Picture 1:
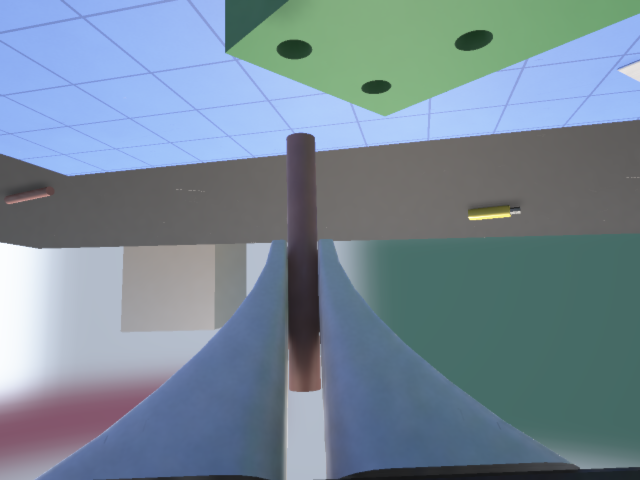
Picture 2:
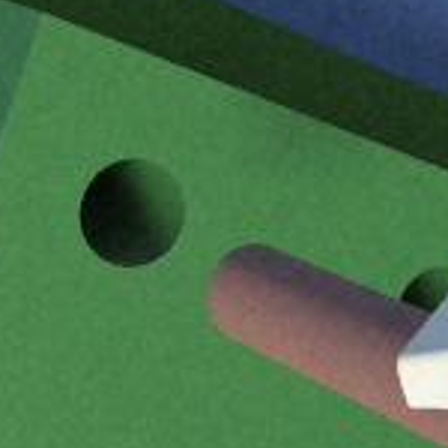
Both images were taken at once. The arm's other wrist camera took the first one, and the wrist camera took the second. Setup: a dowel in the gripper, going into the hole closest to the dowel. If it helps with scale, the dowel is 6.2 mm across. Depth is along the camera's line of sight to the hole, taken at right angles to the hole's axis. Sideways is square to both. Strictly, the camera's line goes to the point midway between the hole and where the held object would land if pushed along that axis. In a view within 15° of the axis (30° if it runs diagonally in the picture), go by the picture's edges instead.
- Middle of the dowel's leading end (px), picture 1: (300, 138)
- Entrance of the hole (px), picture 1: (294, 49)
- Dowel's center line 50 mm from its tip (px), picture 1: (304, 380)
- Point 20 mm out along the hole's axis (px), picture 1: (295, 137)
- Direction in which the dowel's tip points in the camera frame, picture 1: [-0.02, -0.99, 0.16]
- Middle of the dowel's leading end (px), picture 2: (251, 292)
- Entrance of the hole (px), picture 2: (133, 213)
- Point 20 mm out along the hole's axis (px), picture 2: (252, 274)
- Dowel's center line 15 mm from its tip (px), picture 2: (371, 347)
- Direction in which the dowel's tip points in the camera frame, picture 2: [-0.60, -0.25, 0.76]
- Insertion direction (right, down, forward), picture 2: [-0.57, -0.26, 0.78]
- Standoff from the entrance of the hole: 20.0 mm
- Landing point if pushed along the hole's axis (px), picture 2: (132, 228)
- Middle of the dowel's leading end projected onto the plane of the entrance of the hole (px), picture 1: (299, 50)
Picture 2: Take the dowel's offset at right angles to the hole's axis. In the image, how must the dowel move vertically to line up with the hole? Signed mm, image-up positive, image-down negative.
+1.0 mm
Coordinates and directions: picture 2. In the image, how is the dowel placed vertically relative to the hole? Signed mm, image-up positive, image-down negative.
-1.0 mm
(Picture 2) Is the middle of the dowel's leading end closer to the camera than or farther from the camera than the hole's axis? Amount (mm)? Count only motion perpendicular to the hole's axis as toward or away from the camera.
Farther, 0.5 mm
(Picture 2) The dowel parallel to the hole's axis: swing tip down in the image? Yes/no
No
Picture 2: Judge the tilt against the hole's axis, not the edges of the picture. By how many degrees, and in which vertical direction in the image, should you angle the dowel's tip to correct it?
2° up
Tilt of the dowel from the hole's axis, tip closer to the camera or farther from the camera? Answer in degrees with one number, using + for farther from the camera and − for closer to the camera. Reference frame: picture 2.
-1
